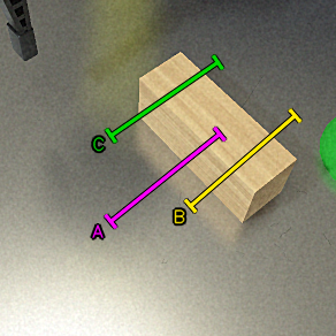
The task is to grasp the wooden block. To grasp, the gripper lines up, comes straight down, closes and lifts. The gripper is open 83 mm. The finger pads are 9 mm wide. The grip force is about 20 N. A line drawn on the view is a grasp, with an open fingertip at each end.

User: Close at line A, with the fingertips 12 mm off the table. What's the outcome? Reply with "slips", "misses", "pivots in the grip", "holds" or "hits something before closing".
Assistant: hits something before closing
